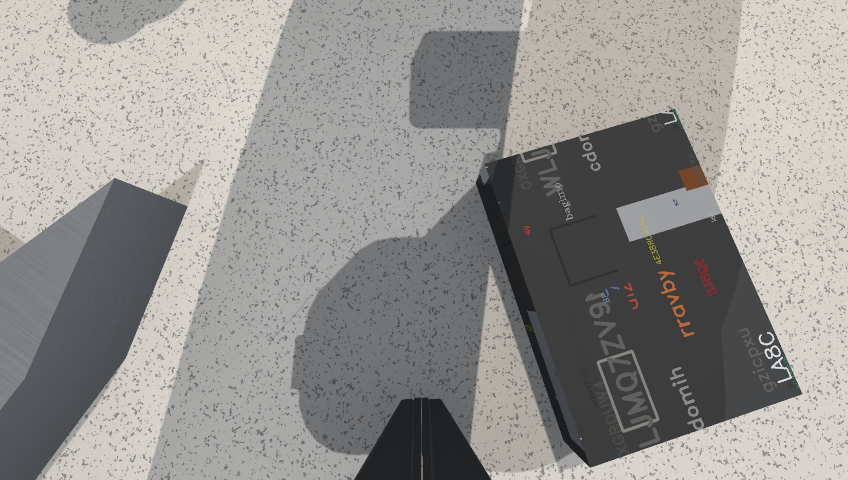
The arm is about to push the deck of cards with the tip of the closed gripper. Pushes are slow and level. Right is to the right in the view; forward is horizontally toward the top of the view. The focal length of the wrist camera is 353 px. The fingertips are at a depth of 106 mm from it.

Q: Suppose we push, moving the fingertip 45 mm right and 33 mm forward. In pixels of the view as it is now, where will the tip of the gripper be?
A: (565, 308)

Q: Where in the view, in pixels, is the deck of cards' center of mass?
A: (619, 275)

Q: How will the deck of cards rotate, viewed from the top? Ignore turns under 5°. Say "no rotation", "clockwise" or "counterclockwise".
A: no rotation
